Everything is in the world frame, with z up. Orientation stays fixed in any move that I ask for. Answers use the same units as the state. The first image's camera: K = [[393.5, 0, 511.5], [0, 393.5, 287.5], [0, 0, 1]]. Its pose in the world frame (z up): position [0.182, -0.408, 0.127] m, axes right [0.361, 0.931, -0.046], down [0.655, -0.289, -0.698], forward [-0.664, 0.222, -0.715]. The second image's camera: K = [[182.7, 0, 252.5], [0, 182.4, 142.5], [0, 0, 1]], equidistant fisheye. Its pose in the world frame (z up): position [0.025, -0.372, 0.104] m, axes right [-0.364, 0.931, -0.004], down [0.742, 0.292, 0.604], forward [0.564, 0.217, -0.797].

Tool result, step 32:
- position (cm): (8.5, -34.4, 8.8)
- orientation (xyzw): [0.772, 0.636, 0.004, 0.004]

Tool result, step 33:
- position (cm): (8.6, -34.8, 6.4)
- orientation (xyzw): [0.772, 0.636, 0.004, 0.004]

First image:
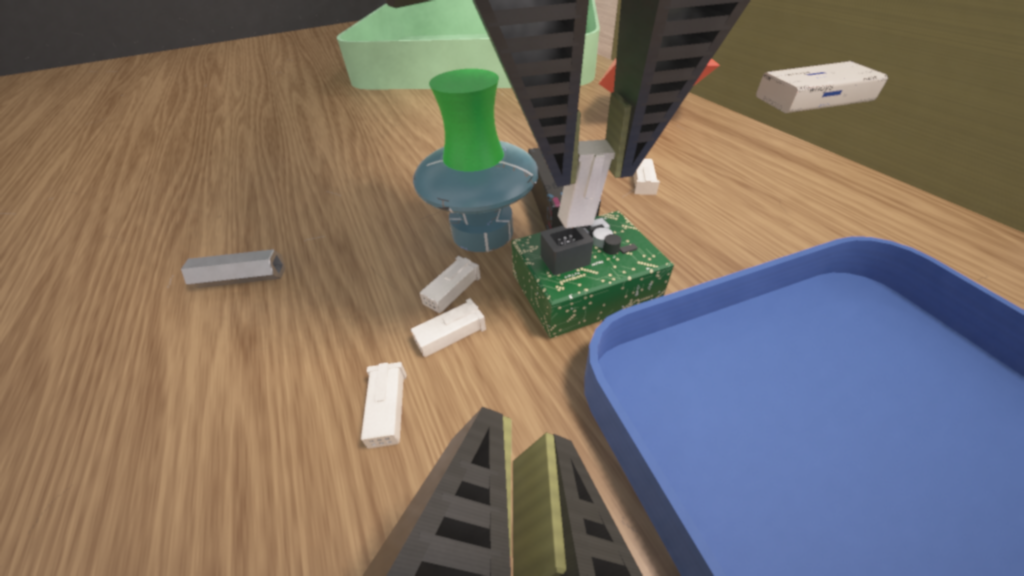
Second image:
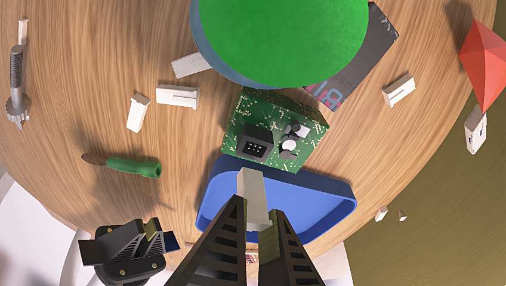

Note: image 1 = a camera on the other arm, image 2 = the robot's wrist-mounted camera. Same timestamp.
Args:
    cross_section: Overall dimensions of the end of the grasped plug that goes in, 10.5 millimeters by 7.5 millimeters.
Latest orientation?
[0.772, 0.636, 0.004, 0.004]
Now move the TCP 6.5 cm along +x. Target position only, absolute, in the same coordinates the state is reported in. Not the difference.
(15.1, -34.8, 6.4)
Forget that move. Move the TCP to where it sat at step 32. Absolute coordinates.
(8.5, -34.4, 8.8)
